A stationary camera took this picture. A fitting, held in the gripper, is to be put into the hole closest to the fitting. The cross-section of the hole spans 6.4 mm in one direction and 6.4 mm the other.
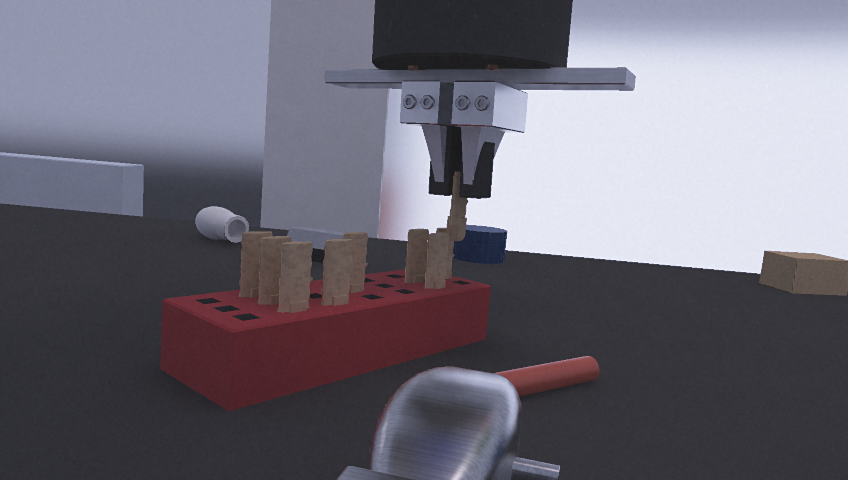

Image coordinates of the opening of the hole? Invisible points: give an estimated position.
[461, 282]

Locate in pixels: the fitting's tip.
[454, 240]

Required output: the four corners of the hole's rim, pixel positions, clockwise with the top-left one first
[450, 281], [460, 280], [471, 283], [462, 284]

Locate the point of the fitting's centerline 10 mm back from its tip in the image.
[457, 216]

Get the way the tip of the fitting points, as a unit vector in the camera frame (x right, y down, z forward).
[-0.11, 0.98, 0.15]

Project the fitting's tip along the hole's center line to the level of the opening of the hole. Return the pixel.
[450, 281]

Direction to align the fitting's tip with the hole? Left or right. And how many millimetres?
4.5 mm right

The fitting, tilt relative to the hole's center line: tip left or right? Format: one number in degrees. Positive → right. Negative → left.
-1

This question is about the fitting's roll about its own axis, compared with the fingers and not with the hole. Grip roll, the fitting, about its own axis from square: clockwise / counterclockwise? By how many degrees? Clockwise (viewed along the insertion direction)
Hard to tell from this view: probably between 19° clockwise and 14° counterclockwise. I'd look again from closer, or from another side.

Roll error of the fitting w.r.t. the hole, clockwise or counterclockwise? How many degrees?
Hard to tell from this view: probably between 1° clockwise and 32° counterclockwise. A closer look or another angle would help.
